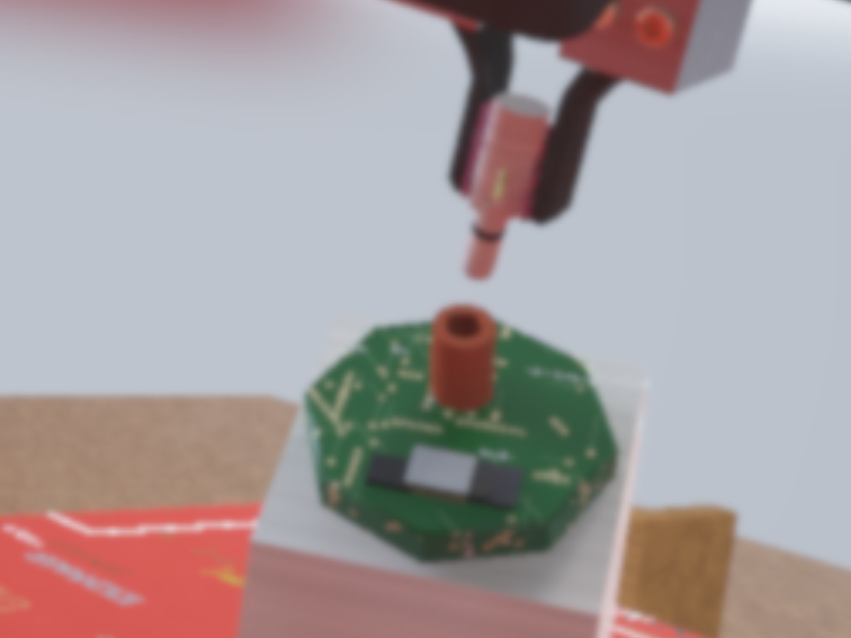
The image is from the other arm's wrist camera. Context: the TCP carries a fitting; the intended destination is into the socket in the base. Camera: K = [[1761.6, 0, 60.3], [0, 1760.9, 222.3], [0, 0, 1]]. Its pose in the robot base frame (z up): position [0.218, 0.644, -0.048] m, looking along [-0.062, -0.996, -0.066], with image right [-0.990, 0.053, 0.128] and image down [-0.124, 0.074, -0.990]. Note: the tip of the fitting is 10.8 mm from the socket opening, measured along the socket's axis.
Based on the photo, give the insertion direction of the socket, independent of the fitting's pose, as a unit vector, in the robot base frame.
[-0.26, -0.57, -0.78]
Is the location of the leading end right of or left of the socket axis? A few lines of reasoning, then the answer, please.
Leading end at (477, 269), socket at (463, 324)
Gap along the axis ≈ 10.8 mm
Pushed straight in, it lands at (475, 320)
Its miss has a component of 11.4 px right
Scale that way ≈ 6.5 px/mm
Offset = 11.4 / 6.5 = 1.8 mm
Final answer: right
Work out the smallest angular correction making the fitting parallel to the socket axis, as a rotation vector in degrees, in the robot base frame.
[6, 6, -6]
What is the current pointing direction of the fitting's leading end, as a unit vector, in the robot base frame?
[-0.11, -0.67, -0.74]
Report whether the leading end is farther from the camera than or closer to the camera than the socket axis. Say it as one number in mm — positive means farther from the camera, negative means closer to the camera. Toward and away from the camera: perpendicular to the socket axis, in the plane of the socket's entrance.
1.2
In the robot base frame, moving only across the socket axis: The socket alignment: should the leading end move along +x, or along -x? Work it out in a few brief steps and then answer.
Move right ≈ -1.8 mm, along [-0.95, 0.28, 0.11]
Move farther from the camera ≈ -1.2 mm, along [-0.16, -0.77, 0.62]
x: -1.8 × -0.95 + -1.2 × -0.16 = 1.9 mm
Final answer: +x
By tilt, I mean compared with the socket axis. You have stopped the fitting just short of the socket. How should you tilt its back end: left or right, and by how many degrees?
Left, 9°
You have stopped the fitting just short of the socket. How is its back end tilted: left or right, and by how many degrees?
Right, 9°
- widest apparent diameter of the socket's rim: 38 px
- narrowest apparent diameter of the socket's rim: 25 px
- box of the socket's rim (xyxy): [445, 312, 482, 337]
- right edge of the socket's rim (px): (482, 325)
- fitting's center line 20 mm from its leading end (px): (503, 177)
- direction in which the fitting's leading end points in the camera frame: [-0.02, 0.69, 0.72]
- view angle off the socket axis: 46°
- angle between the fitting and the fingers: 23°
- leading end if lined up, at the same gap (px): (465, 274)
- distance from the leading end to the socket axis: 2.1 mm
